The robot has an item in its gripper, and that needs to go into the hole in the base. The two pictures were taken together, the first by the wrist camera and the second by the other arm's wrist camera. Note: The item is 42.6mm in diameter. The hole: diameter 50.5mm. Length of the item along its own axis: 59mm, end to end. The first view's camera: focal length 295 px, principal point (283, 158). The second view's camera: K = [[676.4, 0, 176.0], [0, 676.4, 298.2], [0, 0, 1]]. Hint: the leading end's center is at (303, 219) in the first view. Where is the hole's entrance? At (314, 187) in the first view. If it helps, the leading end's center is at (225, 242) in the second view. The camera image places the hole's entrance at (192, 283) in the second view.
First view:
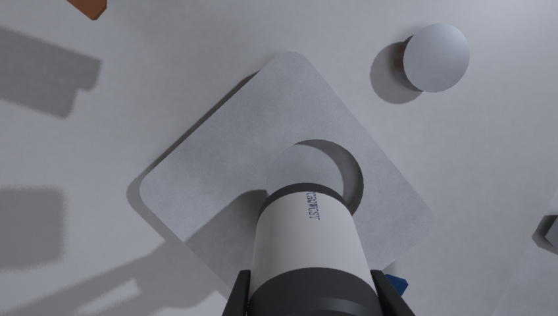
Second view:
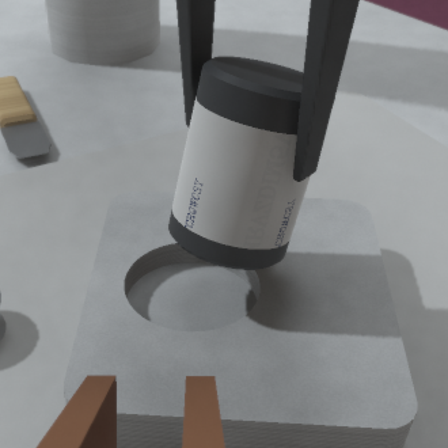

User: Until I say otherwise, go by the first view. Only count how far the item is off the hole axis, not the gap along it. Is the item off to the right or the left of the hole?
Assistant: It's off to the left.
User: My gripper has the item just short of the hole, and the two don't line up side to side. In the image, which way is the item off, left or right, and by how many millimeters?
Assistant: Left, 9 mm
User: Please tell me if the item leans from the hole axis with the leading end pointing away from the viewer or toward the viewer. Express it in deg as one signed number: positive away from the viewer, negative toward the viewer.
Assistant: -16
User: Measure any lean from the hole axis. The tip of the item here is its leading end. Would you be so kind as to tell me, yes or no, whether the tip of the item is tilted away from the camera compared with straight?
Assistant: No
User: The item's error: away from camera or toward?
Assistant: Away from the camera.
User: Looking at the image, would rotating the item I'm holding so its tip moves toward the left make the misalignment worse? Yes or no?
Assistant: No
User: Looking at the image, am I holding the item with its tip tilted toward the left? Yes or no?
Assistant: No
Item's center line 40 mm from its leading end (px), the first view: (311, 294)
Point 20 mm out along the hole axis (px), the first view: (319, 200)
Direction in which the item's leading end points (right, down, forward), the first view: [0.00, -0.46, 0.89]
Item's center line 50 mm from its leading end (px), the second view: (262, 104)
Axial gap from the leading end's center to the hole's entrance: 17 mm
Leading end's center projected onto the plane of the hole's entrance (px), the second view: (223, 279)
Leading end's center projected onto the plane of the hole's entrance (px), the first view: (301, 206)
